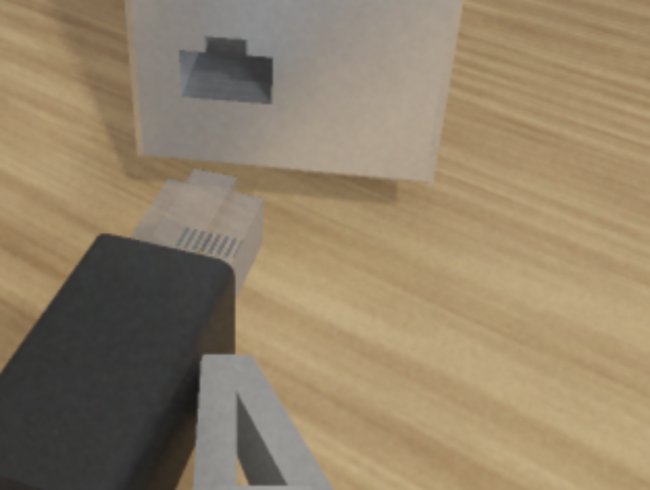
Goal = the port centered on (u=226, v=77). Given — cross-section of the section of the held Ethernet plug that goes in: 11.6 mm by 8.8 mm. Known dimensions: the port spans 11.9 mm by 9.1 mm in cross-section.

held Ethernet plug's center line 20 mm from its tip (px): (149, 329)
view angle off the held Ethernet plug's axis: 42.9 degrees
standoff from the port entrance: 16.6 mm
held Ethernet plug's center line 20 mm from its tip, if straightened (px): (181, 336)
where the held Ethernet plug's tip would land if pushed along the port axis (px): (238, 131)
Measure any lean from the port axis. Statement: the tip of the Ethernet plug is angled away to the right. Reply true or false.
true
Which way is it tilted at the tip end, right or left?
right
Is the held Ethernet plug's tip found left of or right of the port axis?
right
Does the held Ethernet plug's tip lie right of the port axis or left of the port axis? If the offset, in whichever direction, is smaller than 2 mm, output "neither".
right
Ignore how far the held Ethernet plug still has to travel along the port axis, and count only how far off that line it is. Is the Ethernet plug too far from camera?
Yes
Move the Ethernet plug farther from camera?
No
